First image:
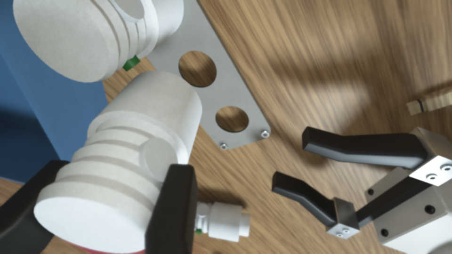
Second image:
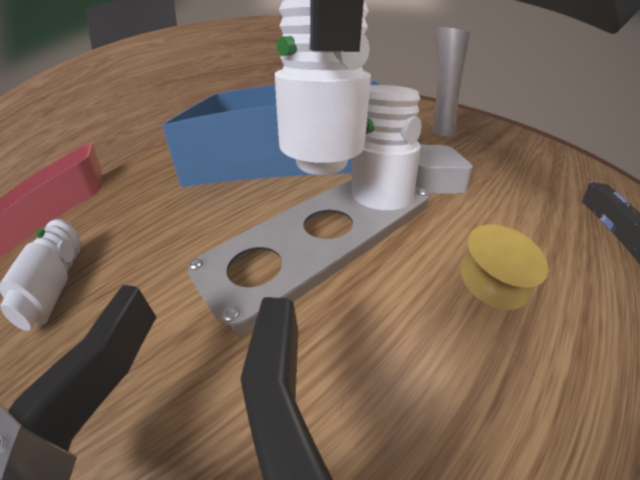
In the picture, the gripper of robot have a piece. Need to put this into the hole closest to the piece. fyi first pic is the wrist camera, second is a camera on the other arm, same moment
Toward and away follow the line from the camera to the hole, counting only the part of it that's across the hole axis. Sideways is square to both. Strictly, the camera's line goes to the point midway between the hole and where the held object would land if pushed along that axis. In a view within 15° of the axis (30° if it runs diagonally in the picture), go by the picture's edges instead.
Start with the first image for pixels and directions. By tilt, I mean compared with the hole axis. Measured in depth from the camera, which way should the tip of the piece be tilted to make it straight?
Toward the camera
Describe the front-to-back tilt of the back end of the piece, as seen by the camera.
Leaning toward the camera
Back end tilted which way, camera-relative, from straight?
Toward the camera.
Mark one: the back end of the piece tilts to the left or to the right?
right
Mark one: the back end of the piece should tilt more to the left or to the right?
left
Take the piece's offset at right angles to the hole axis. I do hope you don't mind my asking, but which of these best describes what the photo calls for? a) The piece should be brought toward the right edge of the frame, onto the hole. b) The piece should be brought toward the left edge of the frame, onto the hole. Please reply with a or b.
a
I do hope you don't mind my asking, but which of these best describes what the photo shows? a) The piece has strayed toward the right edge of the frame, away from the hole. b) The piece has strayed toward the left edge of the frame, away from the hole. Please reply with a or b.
b
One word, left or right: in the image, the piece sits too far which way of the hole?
left
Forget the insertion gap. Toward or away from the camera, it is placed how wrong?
Too far away from the camera
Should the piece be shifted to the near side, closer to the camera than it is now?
Yes
